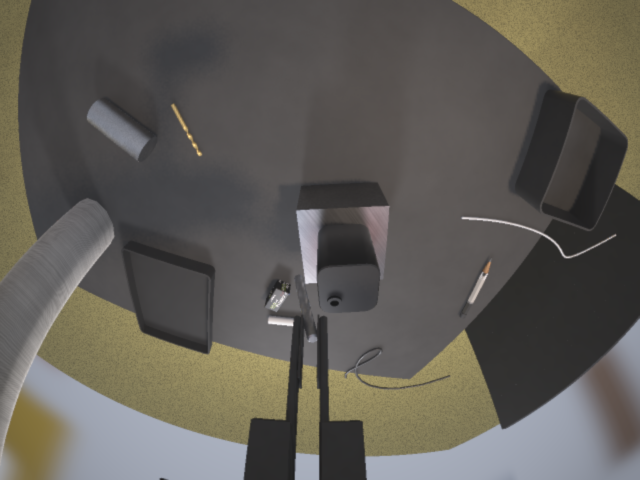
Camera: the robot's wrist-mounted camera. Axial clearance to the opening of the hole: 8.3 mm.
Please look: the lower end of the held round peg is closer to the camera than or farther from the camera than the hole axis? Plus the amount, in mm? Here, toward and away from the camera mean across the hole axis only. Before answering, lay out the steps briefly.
Tip at (298, 277), hole at (334, 303)
Gap along the axis ≈ 8.3 mm
Pushed straight in, it lands at (299, 268)
Its miss has a component of 33.7 px closer to the camera
Scale that way ≈ 1.11 px/mm
Offset = 33.7 / 1.11 = 30.4 mm
=> Closer, 30.4 mm

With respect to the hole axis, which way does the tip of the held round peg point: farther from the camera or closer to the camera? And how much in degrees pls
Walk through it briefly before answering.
Tip at (298, 277)
30 mm back along its center line: (306, 311)
If it were straight, that would be at (294, 316)
The difference has a component of 4.3 px closer to the camera
At about 1.29 px/mm, that's 4.3 / 1.29 = 3.3 mm
Its back end leans asin(3.3 / 30) = 6° that way, so its tip points farther from the camera
=> Farther, 6 degrees

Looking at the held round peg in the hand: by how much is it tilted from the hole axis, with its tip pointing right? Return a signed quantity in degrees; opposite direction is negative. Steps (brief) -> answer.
Tip at (298, 277)
30 mm back along its center line: (306, 311)
If it were straight, that would be at (294, 316)
The difference has a component of 11.9 px right
At about 1.97 px/mm, that's 11.9 / 1.97 = 6.0 mm
Its back end leans asin(6.0 / 30) = 12° that way, so its tip points left
=> -12

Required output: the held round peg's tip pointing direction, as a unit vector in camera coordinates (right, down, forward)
[-0.20, -0.44, 0.87]

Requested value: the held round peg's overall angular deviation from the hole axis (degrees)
13 degrees
